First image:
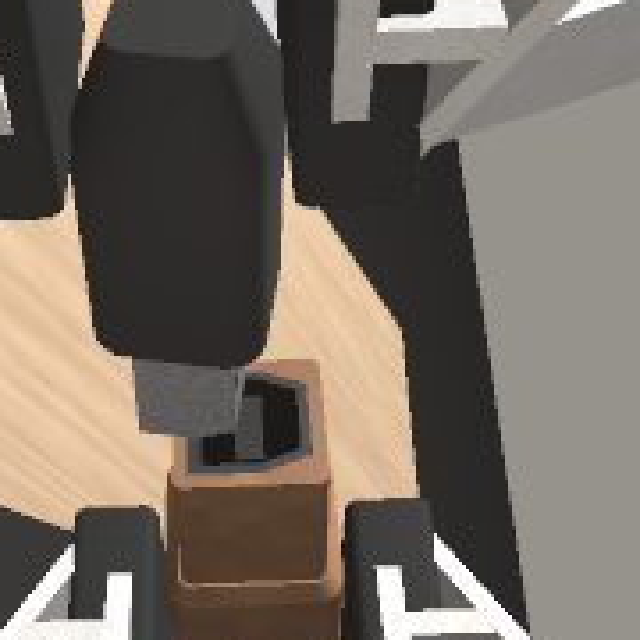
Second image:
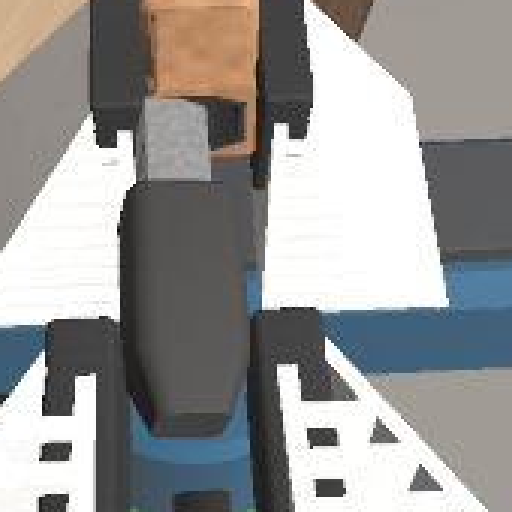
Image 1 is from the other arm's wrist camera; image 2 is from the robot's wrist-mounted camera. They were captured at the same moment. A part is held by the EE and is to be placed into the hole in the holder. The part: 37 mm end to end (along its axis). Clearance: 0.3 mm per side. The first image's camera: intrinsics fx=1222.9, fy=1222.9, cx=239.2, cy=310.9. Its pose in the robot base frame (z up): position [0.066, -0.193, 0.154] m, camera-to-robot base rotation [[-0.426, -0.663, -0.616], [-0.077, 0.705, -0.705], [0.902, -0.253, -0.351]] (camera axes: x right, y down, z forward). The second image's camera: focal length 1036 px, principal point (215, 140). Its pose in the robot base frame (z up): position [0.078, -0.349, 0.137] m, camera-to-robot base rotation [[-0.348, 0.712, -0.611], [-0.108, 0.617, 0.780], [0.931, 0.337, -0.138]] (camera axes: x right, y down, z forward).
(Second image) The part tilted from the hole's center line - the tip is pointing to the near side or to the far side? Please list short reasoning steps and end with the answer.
If it were straight, the part would be seen about 51° from end-on
It's seen about 56° from end-on
Its rear end leans 56 - 51 = 5° to the far side, so its tip points to the near side
=> near side
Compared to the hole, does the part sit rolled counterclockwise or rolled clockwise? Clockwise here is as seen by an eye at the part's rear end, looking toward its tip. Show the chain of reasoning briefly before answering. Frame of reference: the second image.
Across its tip, its midline runs from (139, 116) to (200, 118)
Matched to the hole, that would run from (139, 119) to (201, 115)
So it's rolled about 11° clockwise
=> clockwise
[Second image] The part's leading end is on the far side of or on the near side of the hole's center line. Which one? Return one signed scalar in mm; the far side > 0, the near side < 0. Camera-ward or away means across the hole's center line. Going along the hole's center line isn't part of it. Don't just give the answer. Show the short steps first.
The second image: tip at (170, 117), hole at (205, 124)
The first image: tip at (195, 398), hole at (248, 420)
Let g be the gap along the axis, d the offset away from the second image's camera, and s the offset to the right in the second image
s ≈ -4.1 mm
In the second image it looks -1.0 mm out along the axis: 0.78 g + 0.63 d + 0.01 s = -1.0
In the first image it looks 1.9 mm out along the axis: 0.64 g - 0.77 d + 0.02 s = 1.9
Solving: g = 0.5 mm, d = -2.2 mm
=> -2.2
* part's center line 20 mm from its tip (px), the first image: (185, 221)
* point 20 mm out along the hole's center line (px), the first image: (242, 227)
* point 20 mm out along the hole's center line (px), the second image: (215, 268)
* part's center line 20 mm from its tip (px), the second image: (180, 271)
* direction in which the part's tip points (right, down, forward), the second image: [-0.08, -0.84, 0.54]
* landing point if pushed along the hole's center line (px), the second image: (170, 114)
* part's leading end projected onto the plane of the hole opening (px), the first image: (195, 402)
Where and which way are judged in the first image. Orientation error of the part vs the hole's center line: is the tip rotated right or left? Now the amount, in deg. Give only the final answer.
1 deg left
